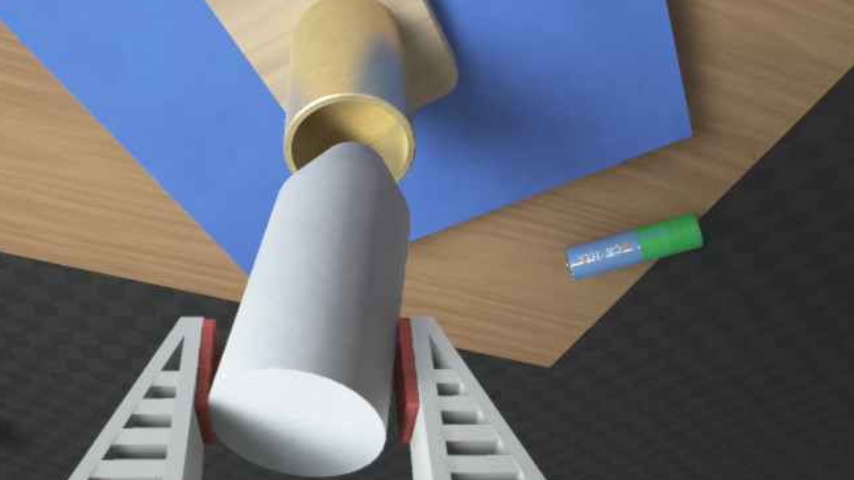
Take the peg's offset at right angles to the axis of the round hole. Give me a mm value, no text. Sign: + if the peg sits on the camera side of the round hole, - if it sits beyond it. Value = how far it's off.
8.7
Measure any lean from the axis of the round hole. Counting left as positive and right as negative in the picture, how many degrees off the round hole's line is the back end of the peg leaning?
8.2°
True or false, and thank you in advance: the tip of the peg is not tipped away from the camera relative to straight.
False
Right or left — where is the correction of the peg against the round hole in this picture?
Left
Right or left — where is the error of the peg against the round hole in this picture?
Right
